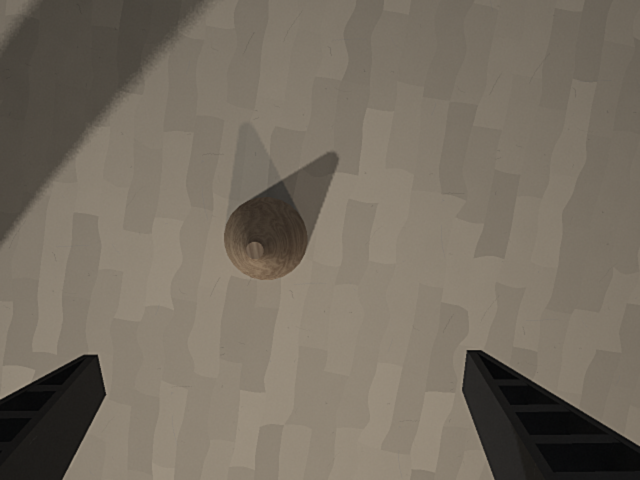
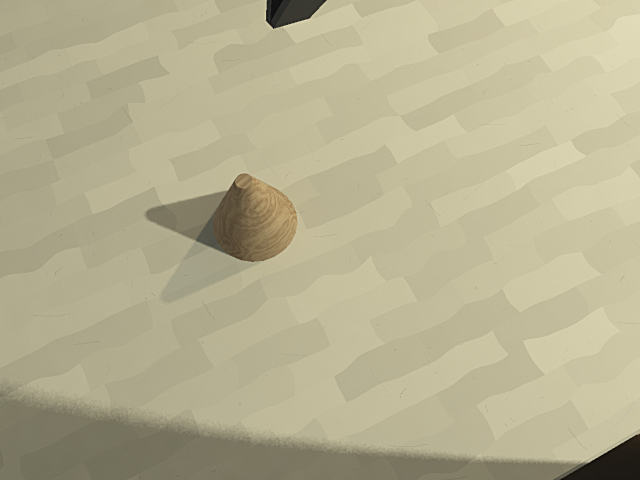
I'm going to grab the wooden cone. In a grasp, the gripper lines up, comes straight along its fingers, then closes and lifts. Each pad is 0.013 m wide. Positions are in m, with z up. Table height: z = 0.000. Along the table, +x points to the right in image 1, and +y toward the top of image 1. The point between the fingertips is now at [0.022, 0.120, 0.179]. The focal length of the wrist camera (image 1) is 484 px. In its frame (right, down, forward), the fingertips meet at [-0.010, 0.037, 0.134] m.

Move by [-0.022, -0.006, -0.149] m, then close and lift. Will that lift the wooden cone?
No

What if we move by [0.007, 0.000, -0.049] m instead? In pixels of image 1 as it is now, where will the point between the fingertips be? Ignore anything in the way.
[311, 322]
